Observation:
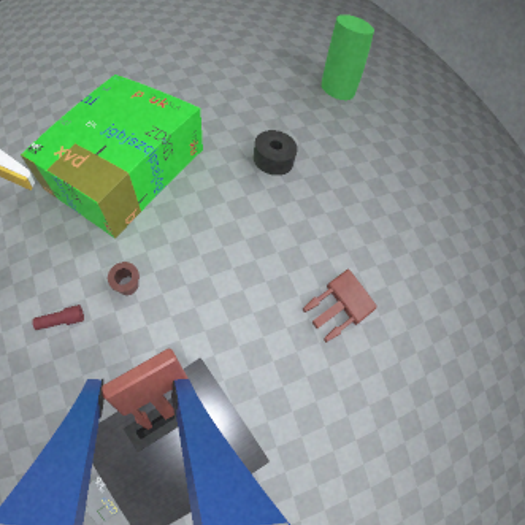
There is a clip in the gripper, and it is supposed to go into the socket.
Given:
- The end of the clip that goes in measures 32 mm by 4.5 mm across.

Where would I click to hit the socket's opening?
(162, 420)
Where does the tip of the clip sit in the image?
(169, 413)
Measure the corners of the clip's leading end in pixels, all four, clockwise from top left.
(144, 423), (191, 397), (194, 403), (147, 429)
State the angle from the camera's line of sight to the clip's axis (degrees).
27.1
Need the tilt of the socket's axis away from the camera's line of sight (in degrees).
6.5
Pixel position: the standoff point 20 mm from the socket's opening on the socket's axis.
(157, 419)
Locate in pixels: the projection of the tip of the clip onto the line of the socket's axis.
(159, 420)
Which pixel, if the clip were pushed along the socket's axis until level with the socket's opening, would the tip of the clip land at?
(171, 414)
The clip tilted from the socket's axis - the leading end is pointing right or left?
right
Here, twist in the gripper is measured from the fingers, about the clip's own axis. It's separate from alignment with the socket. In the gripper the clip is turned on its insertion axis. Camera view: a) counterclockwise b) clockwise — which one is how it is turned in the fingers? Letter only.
a
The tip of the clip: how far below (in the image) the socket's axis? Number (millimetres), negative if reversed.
-3.4
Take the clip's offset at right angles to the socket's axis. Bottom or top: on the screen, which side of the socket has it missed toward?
top
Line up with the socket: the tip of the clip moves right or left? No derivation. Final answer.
left
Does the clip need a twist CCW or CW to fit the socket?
It needs a 4.0° twist CCW.
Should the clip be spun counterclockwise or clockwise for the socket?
Counterclockwise
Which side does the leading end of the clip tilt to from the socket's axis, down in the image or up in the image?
down
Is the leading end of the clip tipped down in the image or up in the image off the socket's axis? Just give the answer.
down
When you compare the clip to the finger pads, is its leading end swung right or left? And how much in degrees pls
20.7 degrees right
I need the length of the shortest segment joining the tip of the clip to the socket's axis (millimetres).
6.4
